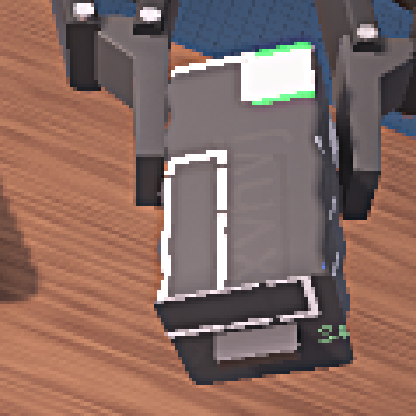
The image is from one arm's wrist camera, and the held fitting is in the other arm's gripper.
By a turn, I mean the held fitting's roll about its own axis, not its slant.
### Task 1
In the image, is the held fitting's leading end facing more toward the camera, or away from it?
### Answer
Toward
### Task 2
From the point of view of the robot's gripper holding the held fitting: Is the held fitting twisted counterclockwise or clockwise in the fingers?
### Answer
Clockwise
